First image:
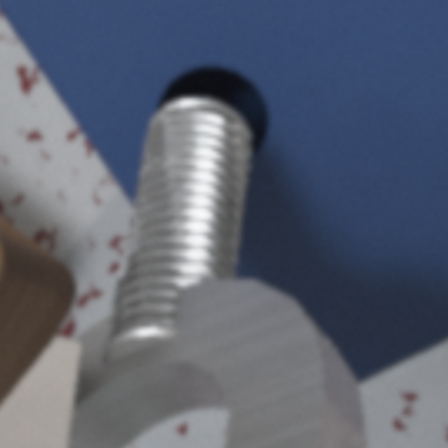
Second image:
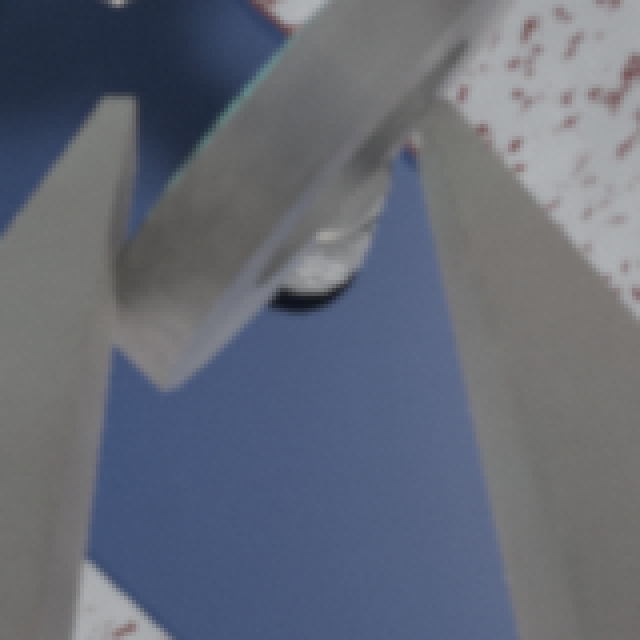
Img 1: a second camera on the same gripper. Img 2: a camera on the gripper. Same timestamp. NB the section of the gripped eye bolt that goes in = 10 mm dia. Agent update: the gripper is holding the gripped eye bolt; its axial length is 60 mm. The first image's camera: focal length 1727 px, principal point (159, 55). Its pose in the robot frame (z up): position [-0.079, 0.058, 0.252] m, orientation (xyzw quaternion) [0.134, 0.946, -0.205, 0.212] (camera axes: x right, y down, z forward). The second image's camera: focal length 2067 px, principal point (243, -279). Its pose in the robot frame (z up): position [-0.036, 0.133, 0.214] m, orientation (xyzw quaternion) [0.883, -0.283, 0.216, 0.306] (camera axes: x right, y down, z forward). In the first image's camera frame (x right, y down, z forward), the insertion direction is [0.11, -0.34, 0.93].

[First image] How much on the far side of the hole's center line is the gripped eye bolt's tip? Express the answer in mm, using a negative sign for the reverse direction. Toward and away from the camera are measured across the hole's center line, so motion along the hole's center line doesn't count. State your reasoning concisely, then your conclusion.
Tip at (200, 136), hole at (212, 119)
Gap along the axis ≈ 1.5 mm
Pushed straight in, it lands at (201, 130)
Its miss has a component of 13.6 px further from the camera
Scale that way ≈ 9.82 px/mm
Offset = 13.6 / 9.82 = 1.4 mm
Answer: +1.4

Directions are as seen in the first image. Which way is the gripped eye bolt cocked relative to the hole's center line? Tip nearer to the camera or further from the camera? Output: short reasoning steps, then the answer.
Tip at (200, 136)
30 mm back along its center line: (159, 378)
If it were straight, that would be at (166, 285)
The difference has a component of 100.8 px further from the camera
At about 11.2 px/mm, that's 100.8 / 11.2 = 9.0 mm
Its back end leans asin(9.0 / 30) = 17° that way, so its tip points nearer to the camera
Answer: nearer

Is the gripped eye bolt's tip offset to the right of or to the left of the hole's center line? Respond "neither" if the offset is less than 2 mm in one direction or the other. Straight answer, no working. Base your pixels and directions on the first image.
neither

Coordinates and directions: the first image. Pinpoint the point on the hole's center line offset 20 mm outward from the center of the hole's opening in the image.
(193, 209)

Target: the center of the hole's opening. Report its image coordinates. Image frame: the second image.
(297, 246)

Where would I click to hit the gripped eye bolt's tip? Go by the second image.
(307, 231)

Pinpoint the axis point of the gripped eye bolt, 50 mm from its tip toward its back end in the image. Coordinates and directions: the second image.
(332, 102)

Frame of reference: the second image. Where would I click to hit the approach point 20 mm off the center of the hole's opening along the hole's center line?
(320, 292)

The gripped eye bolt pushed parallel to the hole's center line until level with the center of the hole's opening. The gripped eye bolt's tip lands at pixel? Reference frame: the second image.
(306, 228)

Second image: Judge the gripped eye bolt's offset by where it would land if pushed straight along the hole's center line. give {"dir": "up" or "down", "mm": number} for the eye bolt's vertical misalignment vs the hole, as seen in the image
{"dir": "up", "mm": 1.4}

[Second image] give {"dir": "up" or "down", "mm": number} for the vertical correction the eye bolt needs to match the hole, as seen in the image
{"dir": "down", "mm": 1.4}
